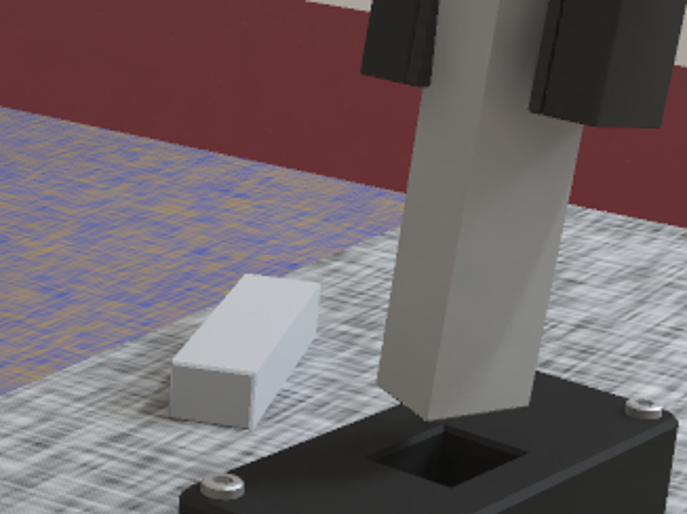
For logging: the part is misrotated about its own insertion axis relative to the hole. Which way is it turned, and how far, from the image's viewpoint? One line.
clockwise 20 degrees
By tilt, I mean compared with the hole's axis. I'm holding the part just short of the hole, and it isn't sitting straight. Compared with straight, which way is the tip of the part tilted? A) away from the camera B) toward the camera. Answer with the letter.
A
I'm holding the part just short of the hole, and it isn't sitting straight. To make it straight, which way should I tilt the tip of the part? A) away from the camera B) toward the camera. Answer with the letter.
B
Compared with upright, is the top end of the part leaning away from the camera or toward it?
toward
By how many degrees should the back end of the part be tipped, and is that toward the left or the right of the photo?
3°, toward the left.
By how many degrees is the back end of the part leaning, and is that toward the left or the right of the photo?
3°, toward the right.
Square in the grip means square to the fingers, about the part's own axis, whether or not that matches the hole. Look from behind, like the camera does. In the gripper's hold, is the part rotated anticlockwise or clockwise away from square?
It's rotated clockwise by 20 degrees.
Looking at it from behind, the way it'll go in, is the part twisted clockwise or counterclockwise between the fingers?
clockwise
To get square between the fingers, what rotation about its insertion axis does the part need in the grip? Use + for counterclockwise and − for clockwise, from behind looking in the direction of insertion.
20°
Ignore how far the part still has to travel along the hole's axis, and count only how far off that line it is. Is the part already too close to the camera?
No
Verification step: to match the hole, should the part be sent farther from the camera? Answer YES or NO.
NO
